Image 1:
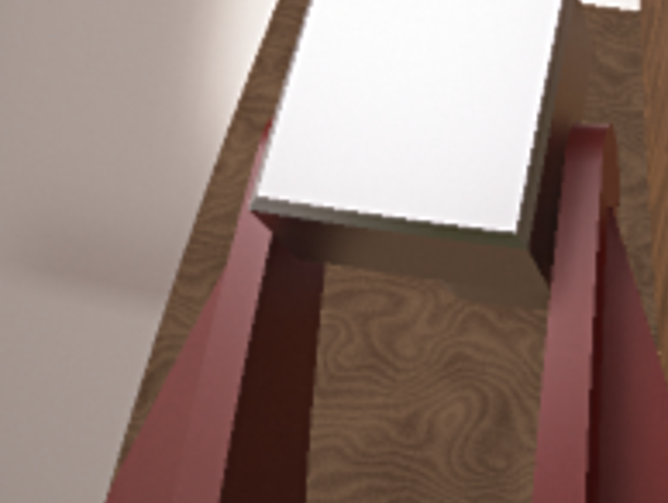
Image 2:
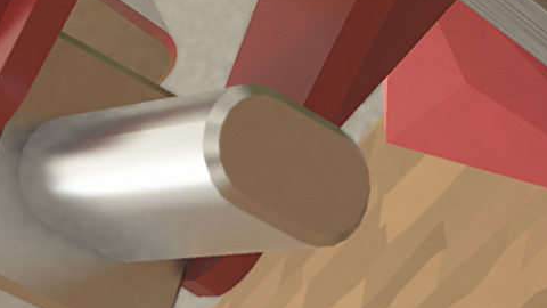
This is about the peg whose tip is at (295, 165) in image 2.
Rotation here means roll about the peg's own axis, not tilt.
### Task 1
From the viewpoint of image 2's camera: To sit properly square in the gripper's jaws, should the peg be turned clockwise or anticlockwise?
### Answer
Clockwise
